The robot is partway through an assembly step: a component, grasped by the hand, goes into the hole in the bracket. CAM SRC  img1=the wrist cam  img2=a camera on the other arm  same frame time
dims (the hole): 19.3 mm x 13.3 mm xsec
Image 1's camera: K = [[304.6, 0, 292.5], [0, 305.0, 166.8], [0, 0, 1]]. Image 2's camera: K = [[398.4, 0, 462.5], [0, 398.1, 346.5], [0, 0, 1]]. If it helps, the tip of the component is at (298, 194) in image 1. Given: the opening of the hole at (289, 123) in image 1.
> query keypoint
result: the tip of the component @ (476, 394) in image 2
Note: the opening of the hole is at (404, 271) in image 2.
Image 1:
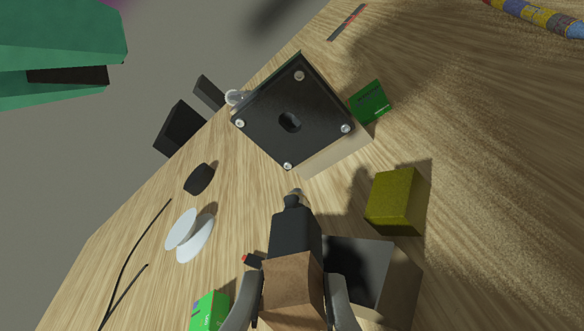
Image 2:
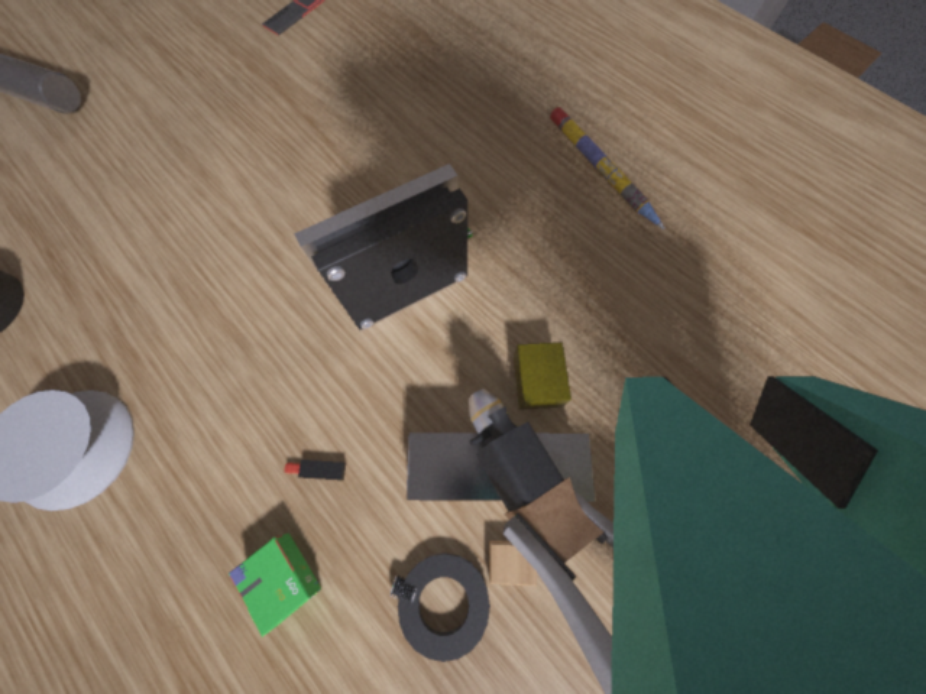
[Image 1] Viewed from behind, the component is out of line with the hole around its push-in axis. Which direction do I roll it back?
Counterclockwise
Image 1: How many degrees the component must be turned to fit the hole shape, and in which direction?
18° counterclockwise
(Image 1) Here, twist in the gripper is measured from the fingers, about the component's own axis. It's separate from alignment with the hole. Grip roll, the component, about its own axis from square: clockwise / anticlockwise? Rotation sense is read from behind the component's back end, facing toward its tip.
Anticlockwise
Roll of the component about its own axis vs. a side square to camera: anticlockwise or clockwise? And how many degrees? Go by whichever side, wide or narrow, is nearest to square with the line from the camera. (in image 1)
Anticlockwise, 24°
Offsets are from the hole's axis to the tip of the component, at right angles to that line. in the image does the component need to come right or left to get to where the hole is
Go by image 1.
left
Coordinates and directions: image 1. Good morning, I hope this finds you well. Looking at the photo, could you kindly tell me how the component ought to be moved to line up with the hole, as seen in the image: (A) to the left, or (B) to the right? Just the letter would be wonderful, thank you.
A
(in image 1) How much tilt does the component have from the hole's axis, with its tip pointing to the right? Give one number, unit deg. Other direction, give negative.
0
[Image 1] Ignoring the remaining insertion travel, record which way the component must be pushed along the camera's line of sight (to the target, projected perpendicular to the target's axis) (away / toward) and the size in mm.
Toward, 6.4 mm
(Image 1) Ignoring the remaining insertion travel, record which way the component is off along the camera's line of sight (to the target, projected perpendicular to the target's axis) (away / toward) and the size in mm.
Away, 6.4 mm
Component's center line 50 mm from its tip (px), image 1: (295, 271)
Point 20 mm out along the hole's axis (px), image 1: (288, 138)
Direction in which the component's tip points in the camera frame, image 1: [0.04, -0.64, 0.77]
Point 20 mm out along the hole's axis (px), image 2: (424, 305)
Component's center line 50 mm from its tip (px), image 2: (536, 498)
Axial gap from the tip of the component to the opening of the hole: 65.9 mm
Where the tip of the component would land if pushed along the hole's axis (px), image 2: (410, 280)
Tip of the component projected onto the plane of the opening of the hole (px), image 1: (299, 130)
